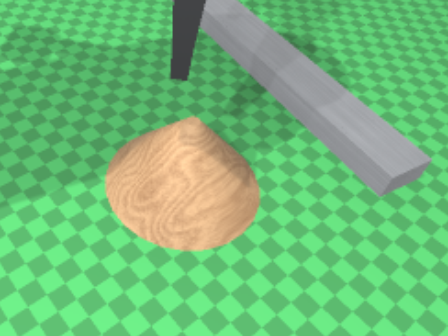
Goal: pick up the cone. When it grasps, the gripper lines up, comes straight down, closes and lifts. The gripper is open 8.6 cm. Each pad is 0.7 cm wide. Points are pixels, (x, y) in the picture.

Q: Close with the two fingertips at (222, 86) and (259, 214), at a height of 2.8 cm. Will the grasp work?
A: No
